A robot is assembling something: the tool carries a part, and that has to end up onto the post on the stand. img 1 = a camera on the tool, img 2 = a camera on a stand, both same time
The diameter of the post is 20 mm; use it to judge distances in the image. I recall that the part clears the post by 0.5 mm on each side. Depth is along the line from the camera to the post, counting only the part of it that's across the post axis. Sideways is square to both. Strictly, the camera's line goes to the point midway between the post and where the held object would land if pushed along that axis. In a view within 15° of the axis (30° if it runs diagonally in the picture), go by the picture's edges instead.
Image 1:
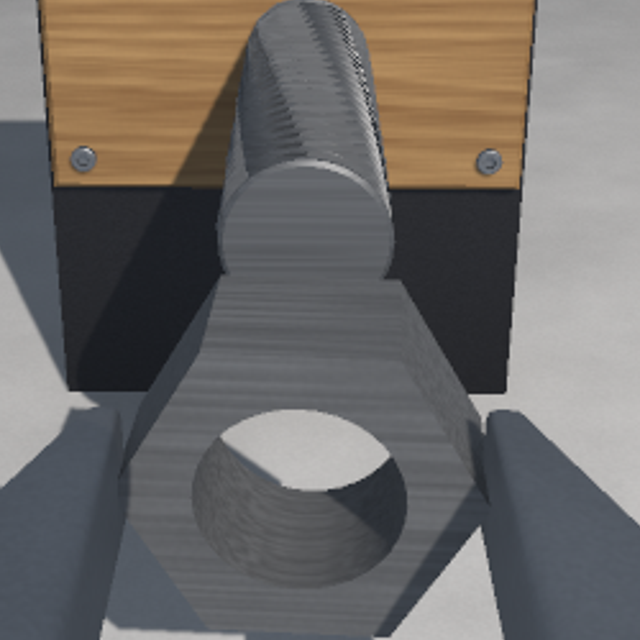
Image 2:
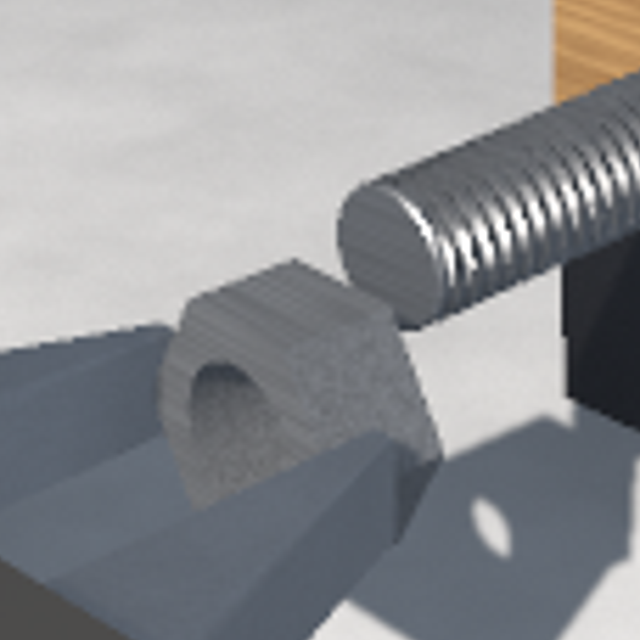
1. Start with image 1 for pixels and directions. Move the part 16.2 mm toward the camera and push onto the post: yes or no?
No. Swing the part's back end 3° right, pivoting on its leading end. Then make that move, and guide it straight on.

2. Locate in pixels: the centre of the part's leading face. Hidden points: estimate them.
(309, 410)

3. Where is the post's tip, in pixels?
(306, 244)

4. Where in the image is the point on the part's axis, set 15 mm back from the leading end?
(300, 490)

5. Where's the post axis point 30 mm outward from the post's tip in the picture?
(305, 384)

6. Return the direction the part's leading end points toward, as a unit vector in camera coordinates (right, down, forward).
[0.06, -0.42, 0.91]

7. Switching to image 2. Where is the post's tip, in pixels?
(386, 259)

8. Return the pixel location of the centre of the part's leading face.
(348, 398)

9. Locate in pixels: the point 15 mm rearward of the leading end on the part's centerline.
(253, 439)

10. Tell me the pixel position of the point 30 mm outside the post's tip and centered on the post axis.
(203, 338)

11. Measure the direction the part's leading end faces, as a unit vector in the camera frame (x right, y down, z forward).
[0.78, -0.19, 0.59]

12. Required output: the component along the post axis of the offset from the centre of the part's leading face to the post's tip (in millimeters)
7.6 mm

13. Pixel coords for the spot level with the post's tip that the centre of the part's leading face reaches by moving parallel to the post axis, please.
(392, 378)

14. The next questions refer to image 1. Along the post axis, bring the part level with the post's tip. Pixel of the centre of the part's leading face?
(309, 374)
